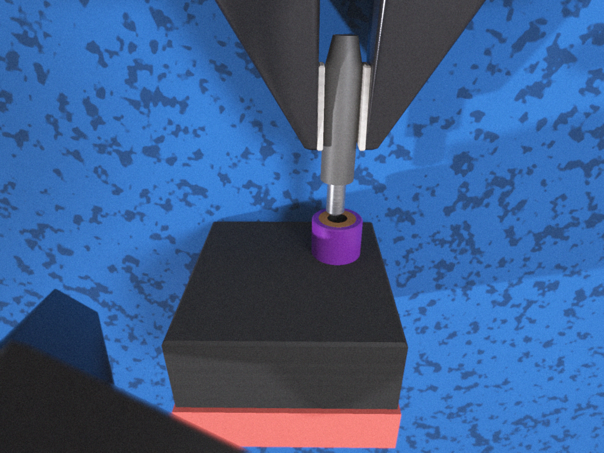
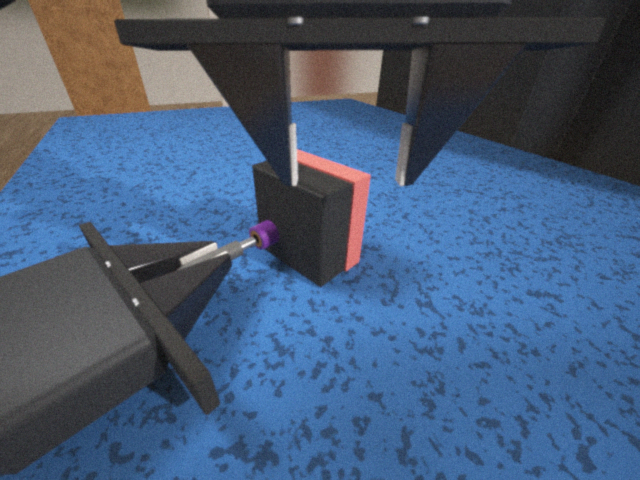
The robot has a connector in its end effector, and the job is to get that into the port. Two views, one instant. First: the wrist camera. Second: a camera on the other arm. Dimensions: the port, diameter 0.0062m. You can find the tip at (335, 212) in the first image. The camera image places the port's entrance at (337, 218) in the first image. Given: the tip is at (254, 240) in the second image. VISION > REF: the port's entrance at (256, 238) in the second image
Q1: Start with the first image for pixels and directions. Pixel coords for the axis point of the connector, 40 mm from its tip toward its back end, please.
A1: (343, 73)

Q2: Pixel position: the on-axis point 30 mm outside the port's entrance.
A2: (341, 119)

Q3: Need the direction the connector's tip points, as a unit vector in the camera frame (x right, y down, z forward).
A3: [-0.01, 0.87, 0.49]

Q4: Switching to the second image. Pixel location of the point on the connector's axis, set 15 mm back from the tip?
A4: (233, 250)

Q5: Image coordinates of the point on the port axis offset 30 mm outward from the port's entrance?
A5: (212, 260)

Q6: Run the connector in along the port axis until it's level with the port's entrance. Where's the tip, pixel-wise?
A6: (256, 239)

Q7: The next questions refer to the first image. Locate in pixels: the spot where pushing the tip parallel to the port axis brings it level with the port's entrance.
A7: (334, 218)

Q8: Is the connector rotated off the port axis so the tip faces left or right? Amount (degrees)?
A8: left, 1 degree

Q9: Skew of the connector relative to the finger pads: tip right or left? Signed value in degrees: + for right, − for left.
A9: -1

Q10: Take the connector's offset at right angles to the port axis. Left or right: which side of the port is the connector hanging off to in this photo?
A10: left

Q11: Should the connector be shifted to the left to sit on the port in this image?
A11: No
